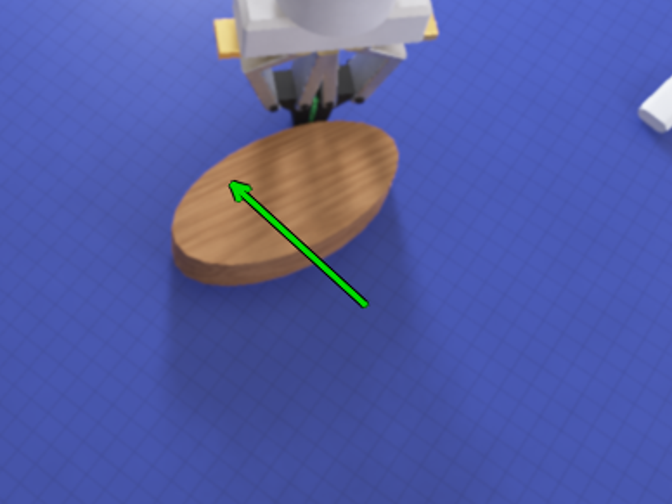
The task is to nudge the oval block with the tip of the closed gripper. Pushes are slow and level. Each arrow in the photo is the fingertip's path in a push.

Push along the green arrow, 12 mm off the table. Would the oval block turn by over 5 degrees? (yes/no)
yes
